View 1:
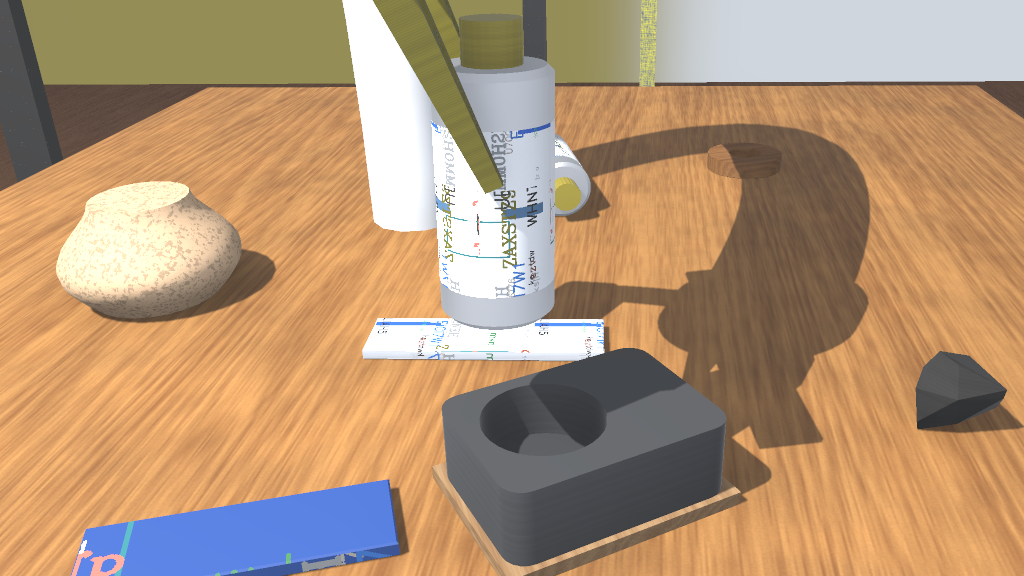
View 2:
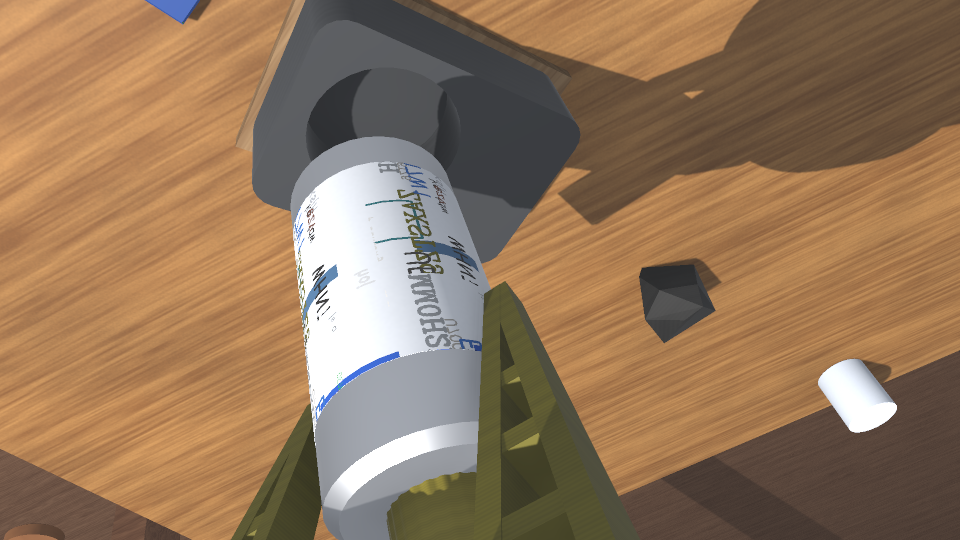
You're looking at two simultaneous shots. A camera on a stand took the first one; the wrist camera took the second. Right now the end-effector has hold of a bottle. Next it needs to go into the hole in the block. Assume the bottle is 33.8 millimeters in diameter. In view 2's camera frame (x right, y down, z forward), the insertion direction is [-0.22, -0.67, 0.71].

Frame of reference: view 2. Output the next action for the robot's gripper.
Swing the bottle's back end 2° to the left, pivoting on its leading end. Shift the bottle 5.9 mm to the right and 11.2 mm away from the viewer. Then guide it straight in.
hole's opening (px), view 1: [543, 417]
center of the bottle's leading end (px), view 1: [498, 307]
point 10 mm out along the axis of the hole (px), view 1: [542, 390]
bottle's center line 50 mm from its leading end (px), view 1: [494, 144]
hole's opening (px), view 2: [385, 139]
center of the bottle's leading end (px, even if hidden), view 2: [371, 199]
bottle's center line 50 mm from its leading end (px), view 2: [416, 383]
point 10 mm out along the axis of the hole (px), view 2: [389, 160]
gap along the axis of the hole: 39.4 mm
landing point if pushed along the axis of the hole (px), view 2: [355, 105]
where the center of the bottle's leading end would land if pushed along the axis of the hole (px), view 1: [503, 418]
